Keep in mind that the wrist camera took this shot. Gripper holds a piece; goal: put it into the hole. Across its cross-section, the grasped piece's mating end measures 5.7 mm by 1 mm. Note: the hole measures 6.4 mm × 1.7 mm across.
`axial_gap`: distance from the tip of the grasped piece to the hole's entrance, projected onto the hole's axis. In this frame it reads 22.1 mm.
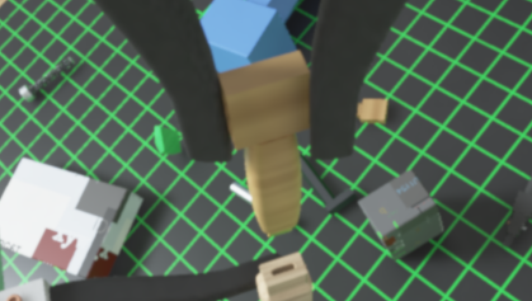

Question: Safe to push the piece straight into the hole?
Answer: Yes. It's lined up and straight, so slide it straight in.

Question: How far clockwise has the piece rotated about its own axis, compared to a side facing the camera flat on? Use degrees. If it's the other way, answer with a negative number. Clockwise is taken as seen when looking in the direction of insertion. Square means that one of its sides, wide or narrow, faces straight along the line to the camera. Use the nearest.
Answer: -13

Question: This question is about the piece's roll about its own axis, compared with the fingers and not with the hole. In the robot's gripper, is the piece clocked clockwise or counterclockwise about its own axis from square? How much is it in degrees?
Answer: counterclockwise, 19°
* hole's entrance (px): (283, 269)
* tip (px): (279, 232)
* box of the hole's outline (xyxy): [271, 263, 295, 275]
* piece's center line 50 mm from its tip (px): (265, 94)
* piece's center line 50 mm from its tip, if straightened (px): (267, 95)
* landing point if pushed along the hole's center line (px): (283, 270)
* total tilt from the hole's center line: 0°
